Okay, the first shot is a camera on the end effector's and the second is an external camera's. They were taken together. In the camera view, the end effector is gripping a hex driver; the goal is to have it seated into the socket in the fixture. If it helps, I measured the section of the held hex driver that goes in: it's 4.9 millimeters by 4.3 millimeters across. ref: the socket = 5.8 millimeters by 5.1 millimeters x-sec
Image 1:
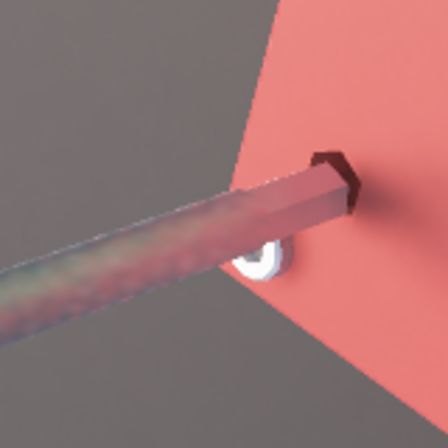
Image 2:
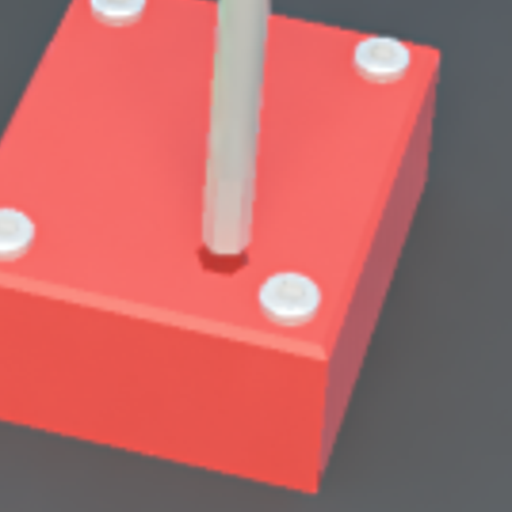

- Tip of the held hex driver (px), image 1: (327, 191)
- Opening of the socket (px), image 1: (332, 183)
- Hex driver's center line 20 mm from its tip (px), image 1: (155, 253)
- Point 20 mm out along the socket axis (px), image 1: (148, 235)
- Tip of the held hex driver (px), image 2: (225, 242)
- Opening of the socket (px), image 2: (222, 256)
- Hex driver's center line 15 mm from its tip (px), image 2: (234, 126)
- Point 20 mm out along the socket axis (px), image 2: (231, 110)
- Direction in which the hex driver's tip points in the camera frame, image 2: [-0.07, 0.83, 0.55]
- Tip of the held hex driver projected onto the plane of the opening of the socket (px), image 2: (224, 252)
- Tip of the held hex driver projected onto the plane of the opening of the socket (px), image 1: (339, 187)
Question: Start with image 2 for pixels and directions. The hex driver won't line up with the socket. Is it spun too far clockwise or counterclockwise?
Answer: It's spun 13° too far counterclockwise.
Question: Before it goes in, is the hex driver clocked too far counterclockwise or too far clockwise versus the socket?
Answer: counterclockwise
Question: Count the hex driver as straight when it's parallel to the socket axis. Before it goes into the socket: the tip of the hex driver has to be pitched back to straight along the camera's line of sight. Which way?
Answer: Away from the lens
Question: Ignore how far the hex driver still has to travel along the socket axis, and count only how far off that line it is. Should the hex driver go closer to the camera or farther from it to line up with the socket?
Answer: Closer
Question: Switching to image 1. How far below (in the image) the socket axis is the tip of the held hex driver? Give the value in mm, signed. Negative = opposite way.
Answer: 0
